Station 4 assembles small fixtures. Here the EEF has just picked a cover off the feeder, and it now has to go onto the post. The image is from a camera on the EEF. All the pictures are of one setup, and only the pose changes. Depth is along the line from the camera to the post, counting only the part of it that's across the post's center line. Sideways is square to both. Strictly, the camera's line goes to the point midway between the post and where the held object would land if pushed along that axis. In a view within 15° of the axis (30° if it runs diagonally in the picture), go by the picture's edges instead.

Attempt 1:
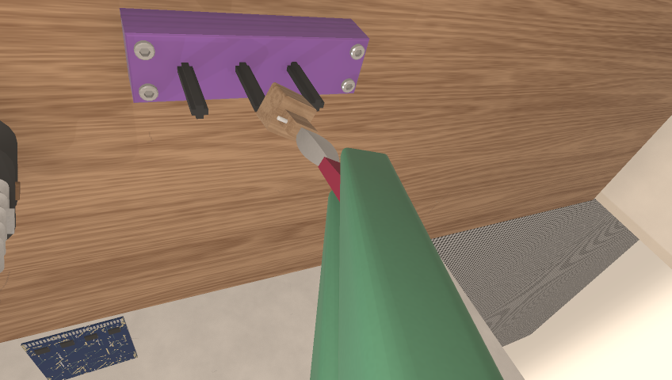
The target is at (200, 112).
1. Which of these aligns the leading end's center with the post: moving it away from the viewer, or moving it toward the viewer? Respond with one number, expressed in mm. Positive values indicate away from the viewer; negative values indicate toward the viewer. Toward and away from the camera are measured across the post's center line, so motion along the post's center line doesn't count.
-7

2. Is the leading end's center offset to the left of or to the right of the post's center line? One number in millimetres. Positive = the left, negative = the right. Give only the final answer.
-26

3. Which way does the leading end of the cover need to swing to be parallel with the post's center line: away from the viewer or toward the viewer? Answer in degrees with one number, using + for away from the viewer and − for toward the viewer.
-10
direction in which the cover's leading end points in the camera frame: [-0.45, -0.55, 0.70]

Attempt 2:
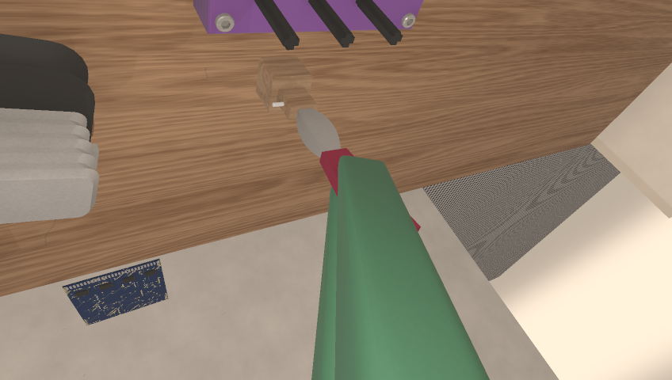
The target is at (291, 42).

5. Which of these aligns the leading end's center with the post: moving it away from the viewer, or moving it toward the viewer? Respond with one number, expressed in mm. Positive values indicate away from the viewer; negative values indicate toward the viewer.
-3

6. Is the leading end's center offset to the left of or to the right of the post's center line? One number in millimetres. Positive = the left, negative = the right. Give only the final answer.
+10

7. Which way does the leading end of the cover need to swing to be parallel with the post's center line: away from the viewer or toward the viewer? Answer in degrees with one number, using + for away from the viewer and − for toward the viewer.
-5
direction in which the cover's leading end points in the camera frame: [-0.46, -0.68, 0.56]

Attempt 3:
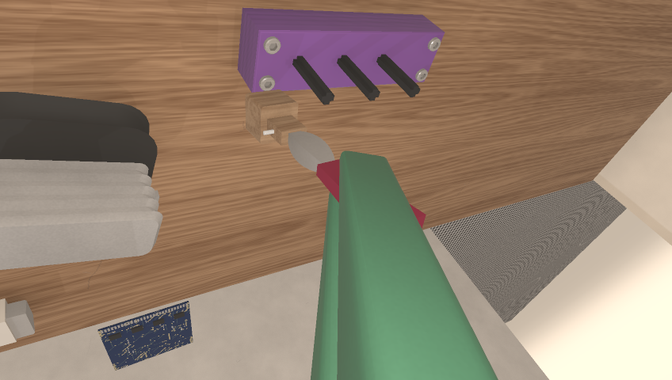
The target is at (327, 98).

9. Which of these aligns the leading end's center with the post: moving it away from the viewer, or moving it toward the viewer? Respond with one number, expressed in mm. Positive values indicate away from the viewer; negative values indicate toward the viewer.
+18

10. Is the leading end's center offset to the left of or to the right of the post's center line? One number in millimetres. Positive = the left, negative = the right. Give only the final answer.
+21

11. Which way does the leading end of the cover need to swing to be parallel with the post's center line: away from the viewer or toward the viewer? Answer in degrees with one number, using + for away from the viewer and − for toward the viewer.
-7
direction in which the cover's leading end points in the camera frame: [-0.56, -0.51, 0.65]

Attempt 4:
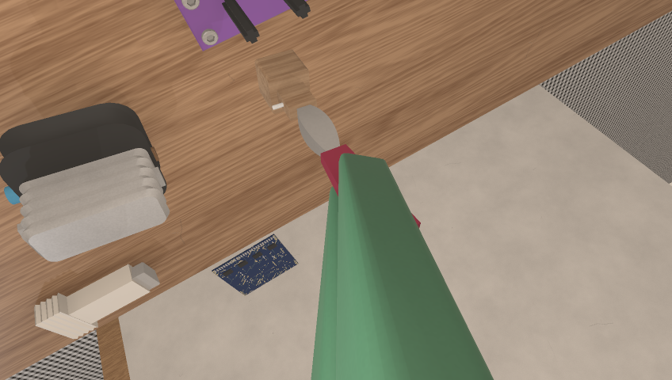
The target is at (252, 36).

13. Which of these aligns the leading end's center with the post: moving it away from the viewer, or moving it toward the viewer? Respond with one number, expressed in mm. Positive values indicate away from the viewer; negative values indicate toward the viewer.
+3

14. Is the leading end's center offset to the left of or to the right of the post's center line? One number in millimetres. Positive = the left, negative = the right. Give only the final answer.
0

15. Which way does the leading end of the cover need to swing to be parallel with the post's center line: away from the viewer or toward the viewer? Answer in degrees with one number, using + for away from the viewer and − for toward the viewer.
0
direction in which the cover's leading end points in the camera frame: [-0.46, -0.69, 0.55]

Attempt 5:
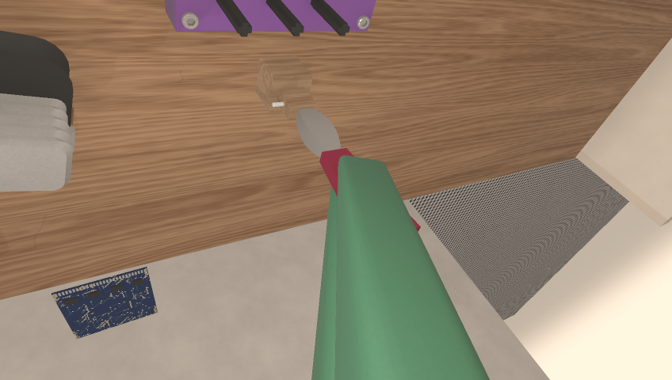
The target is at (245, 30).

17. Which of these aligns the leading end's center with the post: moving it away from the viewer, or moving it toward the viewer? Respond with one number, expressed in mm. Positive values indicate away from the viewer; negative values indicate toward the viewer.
0

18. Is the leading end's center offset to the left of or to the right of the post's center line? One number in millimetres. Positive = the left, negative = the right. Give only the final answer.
0

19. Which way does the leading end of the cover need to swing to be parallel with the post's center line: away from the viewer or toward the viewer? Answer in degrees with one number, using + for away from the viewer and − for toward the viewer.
0
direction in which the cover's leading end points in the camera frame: [-0.46, -0.68, 0.56]

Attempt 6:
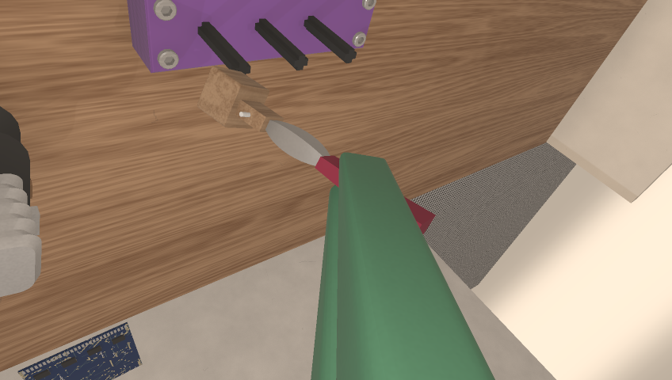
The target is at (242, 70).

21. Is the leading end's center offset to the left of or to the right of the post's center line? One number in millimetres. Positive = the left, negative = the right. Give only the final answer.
+9

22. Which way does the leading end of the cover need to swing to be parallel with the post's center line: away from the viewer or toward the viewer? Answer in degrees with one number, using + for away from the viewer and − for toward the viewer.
+10
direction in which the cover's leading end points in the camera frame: [-0.77, -0.55, 0.32]

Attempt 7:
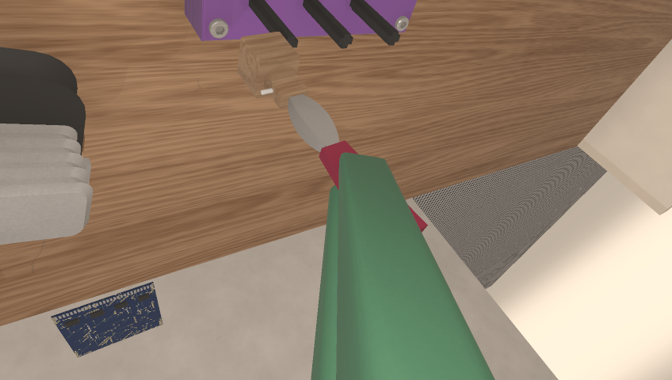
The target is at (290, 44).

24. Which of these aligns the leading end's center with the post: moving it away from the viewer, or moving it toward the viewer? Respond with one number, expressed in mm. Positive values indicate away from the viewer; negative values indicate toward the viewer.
+7

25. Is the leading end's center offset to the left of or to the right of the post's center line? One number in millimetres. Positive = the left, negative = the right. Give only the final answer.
+9

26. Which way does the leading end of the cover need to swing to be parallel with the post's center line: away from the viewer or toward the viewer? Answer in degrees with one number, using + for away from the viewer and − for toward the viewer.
+8
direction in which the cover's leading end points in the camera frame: [-0.55, -0.74, 0.38]

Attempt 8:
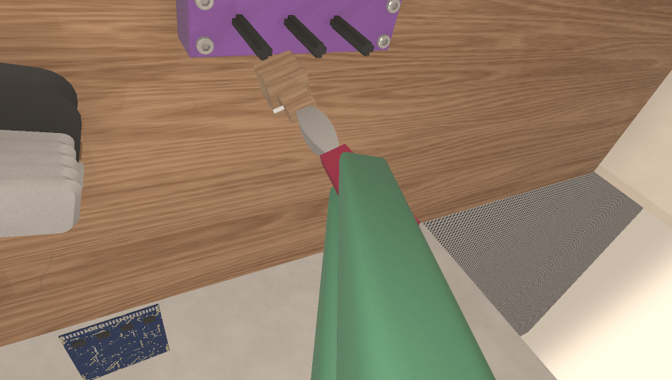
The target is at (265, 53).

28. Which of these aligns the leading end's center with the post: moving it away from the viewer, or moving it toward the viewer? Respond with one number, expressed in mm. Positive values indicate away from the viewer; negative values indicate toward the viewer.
0

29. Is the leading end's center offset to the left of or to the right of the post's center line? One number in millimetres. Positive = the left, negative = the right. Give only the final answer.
+1

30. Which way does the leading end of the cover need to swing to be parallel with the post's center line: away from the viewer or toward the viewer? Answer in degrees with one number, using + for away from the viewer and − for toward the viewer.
+2
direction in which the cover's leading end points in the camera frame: [-0.46, -0.68, 0.56]
